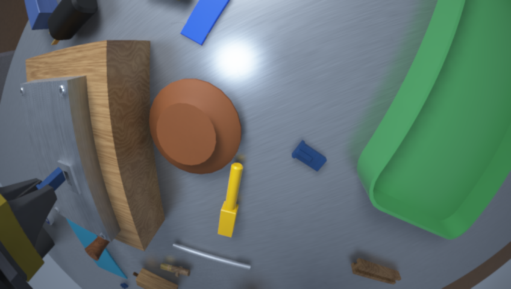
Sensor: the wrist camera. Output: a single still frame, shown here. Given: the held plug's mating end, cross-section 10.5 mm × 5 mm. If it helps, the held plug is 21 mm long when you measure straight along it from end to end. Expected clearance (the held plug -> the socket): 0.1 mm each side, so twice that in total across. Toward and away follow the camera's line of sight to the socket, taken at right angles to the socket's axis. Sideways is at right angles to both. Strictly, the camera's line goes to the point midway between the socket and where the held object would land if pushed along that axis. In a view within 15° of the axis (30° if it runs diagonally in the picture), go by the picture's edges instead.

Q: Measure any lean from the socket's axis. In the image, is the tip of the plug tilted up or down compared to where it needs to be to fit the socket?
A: up

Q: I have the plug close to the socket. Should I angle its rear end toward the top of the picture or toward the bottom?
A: Top

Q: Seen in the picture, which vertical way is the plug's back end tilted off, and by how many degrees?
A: Down, 6°

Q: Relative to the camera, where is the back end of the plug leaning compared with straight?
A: Away from the camera

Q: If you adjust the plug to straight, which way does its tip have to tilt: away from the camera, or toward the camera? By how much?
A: Away from the camera, 12 degrees

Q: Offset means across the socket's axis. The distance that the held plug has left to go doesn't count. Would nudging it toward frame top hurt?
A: Yes

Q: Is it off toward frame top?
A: Yes

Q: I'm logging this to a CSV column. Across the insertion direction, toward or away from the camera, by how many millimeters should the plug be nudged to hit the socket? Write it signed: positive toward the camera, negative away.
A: -5.5

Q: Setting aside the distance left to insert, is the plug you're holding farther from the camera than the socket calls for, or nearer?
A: Nearer

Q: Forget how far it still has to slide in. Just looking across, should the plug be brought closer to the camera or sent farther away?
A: farther away
